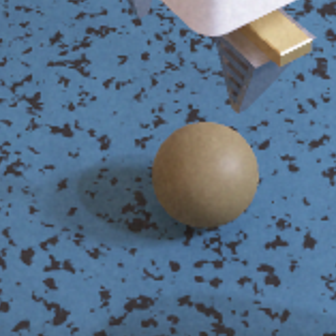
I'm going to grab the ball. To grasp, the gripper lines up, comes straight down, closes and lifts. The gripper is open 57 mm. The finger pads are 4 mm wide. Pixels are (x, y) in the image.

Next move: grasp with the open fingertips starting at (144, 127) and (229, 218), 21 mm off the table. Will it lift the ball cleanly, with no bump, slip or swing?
Yes
